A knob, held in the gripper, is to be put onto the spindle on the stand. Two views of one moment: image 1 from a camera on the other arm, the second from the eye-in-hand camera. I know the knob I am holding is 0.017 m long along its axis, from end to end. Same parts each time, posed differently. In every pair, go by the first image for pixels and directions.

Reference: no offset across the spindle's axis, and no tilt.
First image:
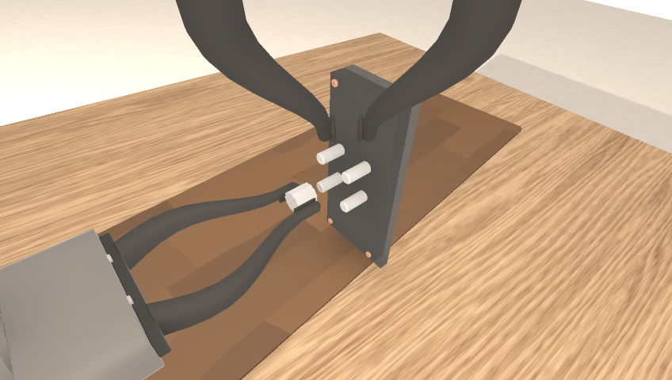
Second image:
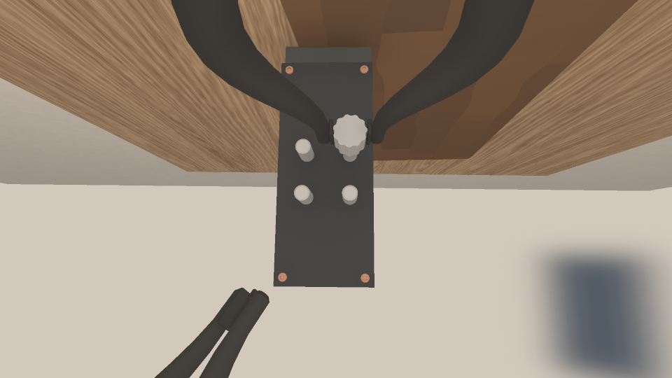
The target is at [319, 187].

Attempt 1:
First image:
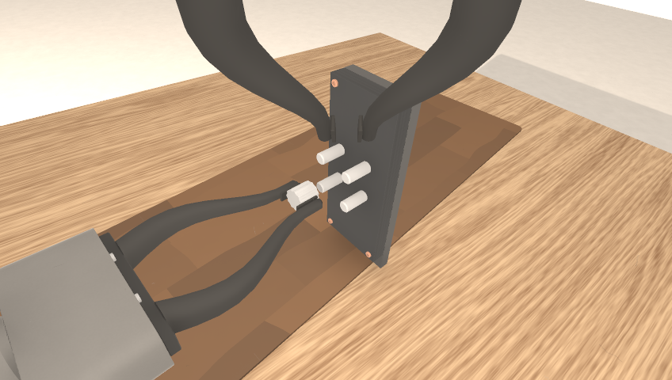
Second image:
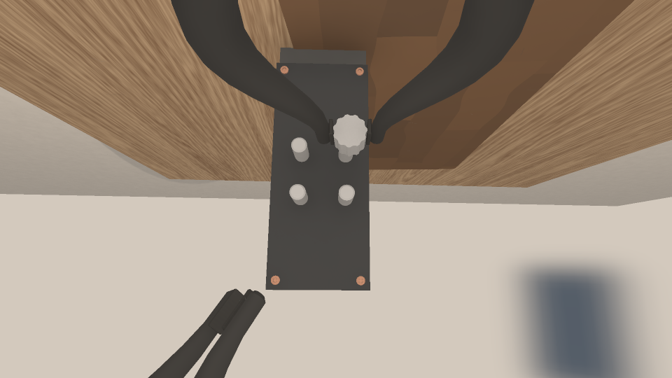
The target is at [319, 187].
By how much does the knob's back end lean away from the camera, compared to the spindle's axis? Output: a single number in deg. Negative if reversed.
-4
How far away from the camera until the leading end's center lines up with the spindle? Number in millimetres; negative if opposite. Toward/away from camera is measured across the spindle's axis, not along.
-0.9

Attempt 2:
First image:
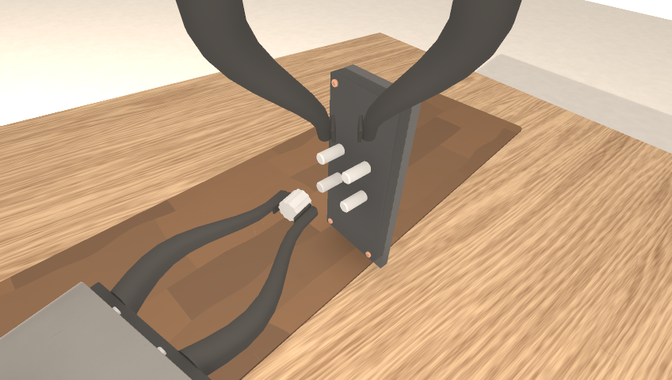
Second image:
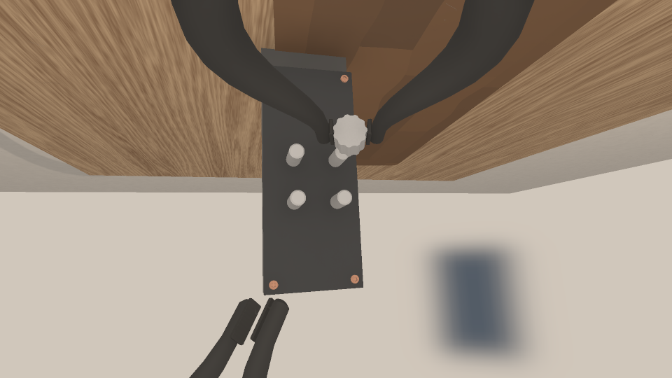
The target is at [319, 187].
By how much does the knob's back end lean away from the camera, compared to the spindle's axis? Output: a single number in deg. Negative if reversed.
-11
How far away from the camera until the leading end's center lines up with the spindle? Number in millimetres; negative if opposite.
-0.9

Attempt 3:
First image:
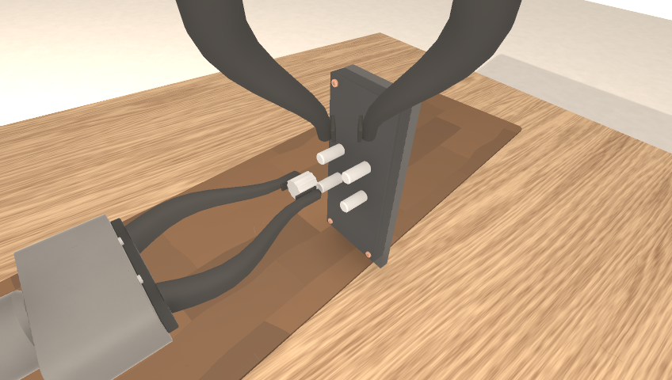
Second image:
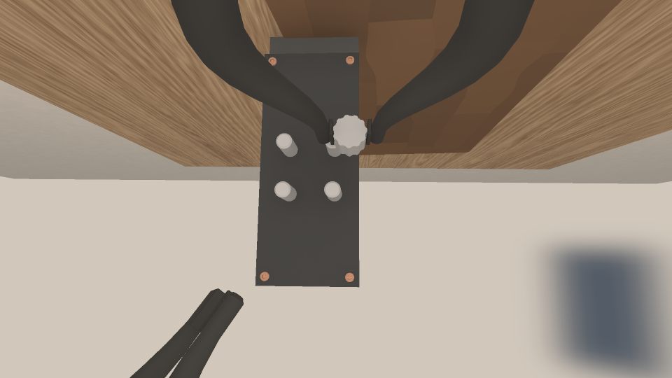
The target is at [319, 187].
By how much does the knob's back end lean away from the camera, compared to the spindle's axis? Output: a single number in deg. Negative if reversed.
0
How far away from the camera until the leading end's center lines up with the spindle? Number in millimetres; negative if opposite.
-6.0

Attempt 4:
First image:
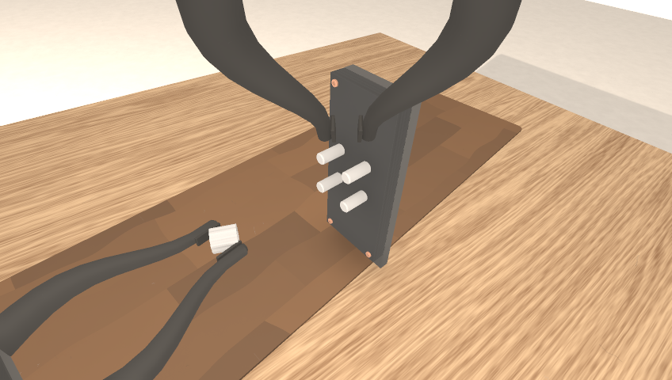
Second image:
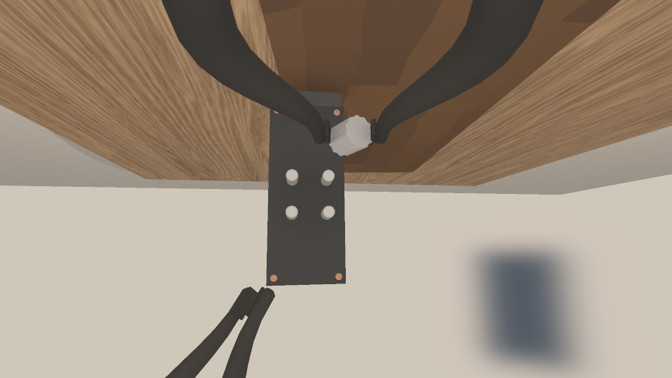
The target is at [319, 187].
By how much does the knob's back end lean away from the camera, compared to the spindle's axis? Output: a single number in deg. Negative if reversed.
18
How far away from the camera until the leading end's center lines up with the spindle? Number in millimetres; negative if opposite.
-3.4

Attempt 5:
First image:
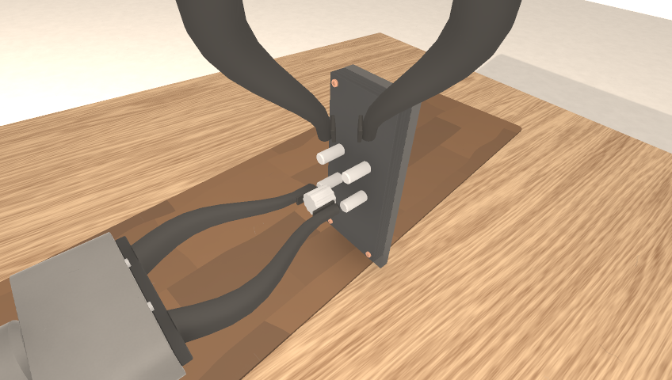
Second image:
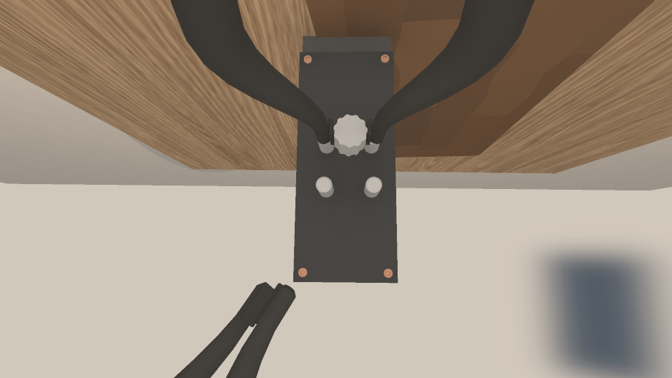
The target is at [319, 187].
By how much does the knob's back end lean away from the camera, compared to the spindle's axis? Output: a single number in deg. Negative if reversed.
1
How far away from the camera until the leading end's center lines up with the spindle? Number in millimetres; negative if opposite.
11.1
